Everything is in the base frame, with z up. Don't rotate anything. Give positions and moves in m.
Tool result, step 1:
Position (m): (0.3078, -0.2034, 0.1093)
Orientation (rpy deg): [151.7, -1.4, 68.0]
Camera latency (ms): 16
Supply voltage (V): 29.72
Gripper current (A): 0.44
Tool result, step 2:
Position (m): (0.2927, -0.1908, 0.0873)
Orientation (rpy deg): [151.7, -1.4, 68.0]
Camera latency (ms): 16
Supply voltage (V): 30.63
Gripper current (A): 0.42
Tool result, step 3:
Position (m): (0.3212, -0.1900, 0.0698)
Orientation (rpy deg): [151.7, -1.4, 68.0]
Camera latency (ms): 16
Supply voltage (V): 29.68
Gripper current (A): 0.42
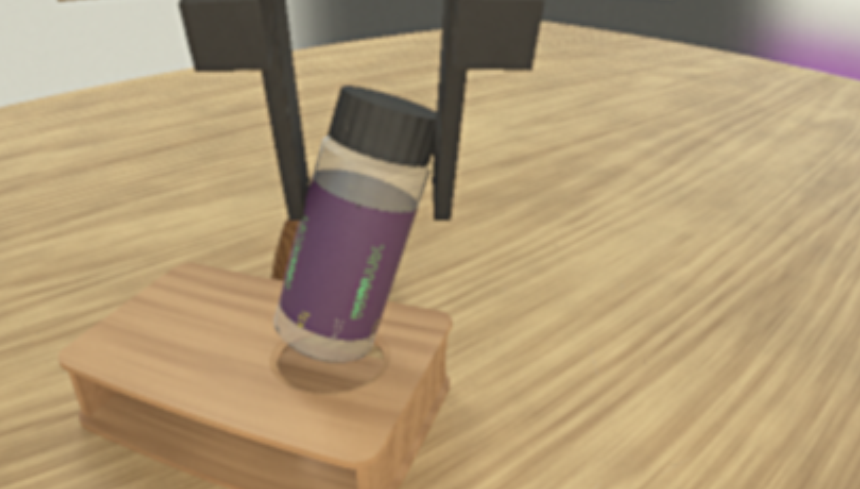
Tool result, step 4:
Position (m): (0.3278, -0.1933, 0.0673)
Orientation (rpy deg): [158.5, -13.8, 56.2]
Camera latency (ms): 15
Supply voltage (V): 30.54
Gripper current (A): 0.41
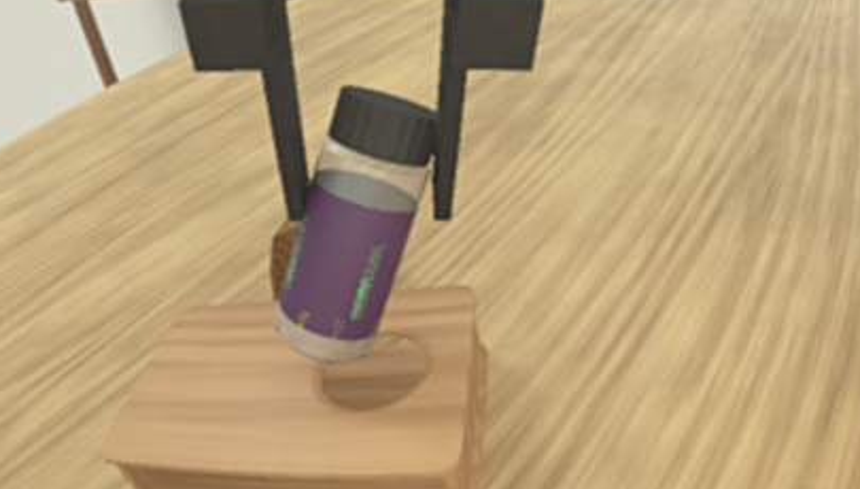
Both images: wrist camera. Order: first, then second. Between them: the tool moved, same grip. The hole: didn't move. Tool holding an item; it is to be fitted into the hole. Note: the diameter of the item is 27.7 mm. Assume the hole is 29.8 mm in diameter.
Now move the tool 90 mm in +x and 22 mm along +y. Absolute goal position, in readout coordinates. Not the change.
(0.4178, -0.1713, 0.0673)
